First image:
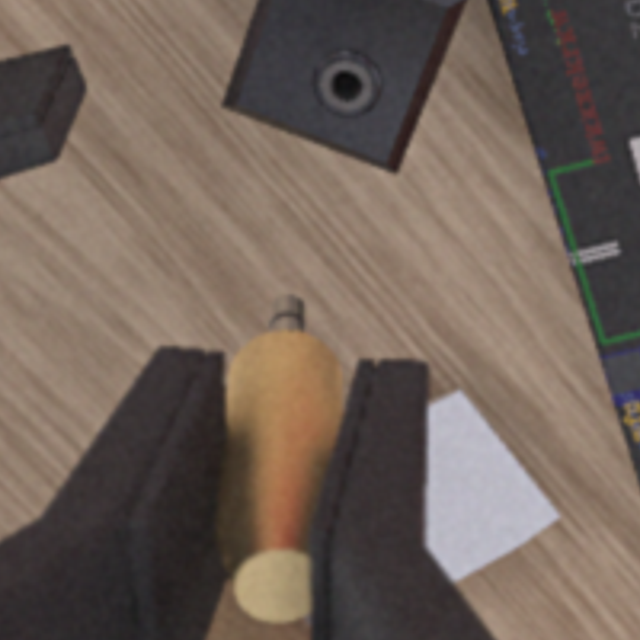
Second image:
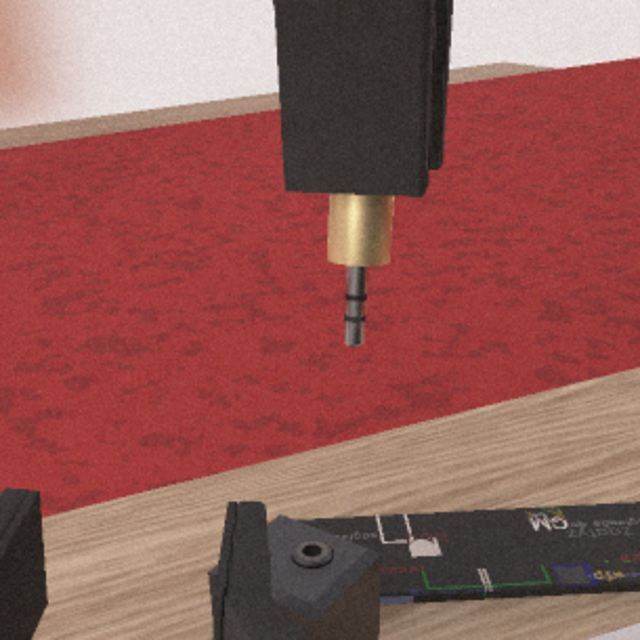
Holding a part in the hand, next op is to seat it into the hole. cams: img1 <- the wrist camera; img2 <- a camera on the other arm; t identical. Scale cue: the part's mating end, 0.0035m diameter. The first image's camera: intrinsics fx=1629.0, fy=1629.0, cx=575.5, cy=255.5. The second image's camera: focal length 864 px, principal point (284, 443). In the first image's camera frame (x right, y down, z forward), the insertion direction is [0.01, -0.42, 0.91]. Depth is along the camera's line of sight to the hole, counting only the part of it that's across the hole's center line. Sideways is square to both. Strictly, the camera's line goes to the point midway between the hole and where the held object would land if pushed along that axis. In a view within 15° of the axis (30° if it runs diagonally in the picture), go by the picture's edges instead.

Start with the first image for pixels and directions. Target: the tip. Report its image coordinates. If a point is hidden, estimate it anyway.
(288, 307)
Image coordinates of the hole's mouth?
(346, 85)
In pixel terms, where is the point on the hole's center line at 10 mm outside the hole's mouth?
(334, 113)
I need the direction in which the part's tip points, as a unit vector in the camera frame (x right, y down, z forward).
[-0.14, -0.43, 0.89]
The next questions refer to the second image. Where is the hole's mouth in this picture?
(312, 550)
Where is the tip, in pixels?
(353, 344)
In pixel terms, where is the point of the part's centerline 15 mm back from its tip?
(358, 254)
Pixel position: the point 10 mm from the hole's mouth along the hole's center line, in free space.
(311, 508)
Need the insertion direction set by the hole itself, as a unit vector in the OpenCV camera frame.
[0.04, 0.86, 0.51]
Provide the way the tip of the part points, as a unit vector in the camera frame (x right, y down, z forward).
[-0.02, 0.93, 0.37]
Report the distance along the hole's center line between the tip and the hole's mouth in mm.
44 mm
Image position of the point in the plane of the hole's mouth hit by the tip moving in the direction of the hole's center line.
(352, 555)
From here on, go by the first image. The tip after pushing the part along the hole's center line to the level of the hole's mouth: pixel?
(351, 147)
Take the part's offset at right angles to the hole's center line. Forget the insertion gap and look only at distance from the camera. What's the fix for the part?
Move it toward the camera.
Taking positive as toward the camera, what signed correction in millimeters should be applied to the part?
+7 mm
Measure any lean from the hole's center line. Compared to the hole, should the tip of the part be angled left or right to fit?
Right.
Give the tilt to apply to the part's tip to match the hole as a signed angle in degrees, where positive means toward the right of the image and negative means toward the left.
+9°
